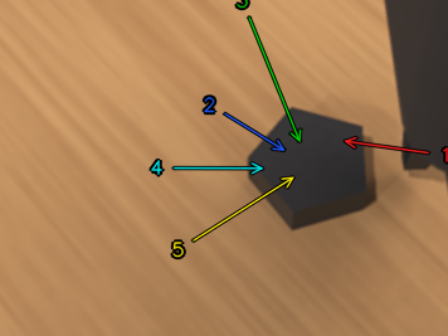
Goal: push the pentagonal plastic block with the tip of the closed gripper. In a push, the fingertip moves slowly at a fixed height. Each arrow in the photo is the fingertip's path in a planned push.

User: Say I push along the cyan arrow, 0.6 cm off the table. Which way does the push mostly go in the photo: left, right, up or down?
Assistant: right

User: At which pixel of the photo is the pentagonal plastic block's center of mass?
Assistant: (311, 167)

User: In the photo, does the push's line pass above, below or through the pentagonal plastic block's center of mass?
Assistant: Through it

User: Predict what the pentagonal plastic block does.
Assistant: It slides along with almost no turn.
